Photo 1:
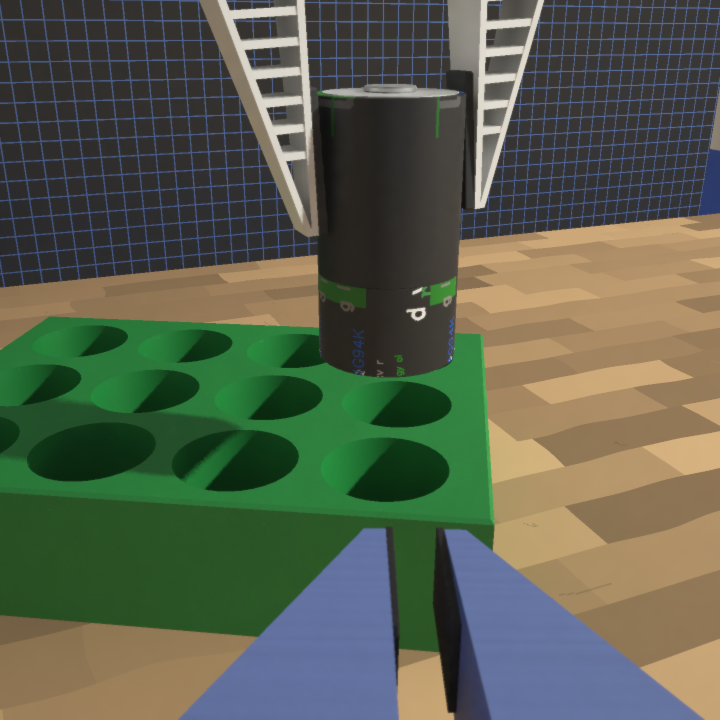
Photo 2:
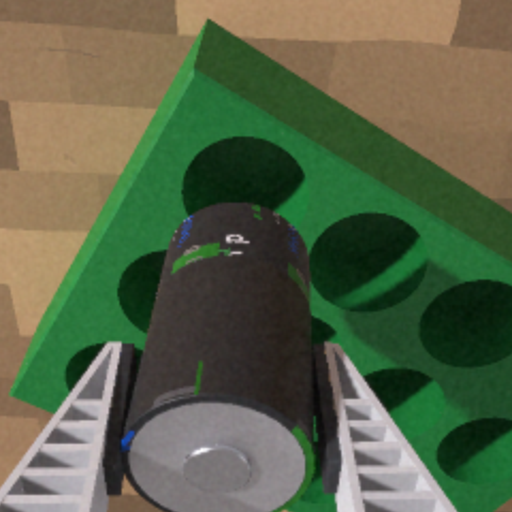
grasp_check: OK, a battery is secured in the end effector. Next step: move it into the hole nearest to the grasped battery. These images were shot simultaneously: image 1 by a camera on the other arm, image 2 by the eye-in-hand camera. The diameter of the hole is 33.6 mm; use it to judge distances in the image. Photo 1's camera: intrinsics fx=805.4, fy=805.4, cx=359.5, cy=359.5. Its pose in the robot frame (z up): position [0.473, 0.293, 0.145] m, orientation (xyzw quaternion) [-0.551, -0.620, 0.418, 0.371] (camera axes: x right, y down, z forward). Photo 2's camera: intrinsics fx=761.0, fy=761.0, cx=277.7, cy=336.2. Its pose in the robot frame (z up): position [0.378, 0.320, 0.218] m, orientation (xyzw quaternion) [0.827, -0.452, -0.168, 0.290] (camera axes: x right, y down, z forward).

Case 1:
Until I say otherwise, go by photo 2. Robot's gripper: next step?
It's lined up and straight, so slide it straight in.
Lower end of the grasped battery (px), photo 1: (386, 352)
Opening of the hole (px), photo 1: (385, 467)
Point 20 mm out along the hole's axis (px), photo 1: (386, 397)
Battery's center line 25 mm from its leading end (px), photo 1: (387, 253)
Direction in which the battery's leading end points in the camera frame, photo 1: [0.00, 0.93, 0.38]
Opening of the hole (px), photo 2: (245, 196)
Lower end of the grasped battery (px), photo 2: (238, 264)
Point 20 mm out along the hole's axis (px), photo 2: (241, 236)
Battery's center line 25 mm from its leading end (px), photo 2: (231, 332)
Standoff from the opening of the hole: 32.3 mm
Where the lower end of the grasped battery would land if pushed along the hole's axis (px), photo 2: (245, 196)
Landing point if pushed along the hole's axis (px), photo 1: (385, 467)
